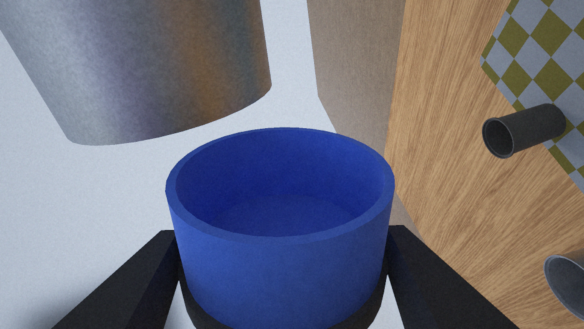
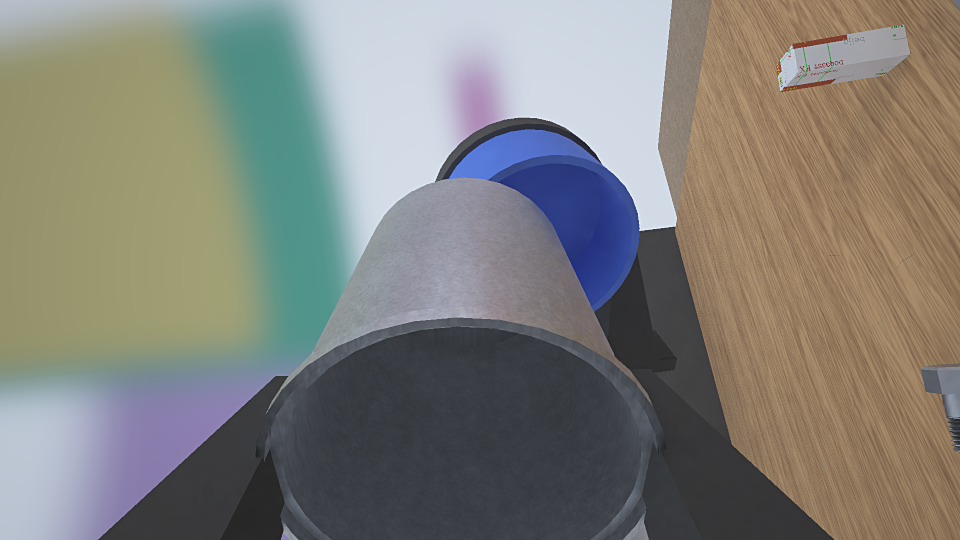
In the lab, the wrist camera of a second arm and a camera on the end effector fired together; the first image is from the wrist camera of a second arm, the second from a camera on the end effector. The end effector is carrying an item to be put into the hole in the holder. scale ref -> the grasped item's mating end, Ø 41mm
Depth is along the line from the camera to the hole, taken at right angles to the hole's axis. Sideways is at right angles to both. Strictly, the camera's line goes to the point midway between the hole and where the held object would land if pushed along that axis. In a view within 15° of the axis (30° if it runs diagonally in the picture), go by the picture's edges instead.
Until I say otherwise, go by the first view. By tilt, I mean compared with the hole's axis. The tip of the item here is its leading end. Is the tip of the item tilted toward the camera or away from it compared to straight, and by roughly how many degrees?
Toward the camera, 2°

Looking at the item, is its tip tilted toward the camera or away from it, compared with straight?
toward

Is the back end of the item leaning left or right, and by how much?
Left, 8°

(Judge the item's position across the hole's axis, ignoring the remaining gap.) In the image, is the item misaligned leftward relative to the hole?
Yes

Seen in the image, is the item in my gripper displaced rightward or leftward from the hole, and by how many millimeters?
Leftward, 20.3 mm

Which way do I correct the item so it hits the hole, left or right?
right

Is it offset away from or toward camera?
Away

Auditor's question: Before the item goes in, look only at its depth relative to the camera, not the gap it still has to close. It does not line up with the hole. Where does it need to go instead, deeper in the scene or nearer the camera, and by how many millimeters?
Nearer the camera, 8.6 mm

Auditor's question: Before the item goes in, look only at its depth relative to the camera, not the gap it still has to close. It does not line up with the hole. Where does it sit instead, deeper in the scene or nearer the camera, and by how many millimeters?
Deeper in the scene, 8.6 mm
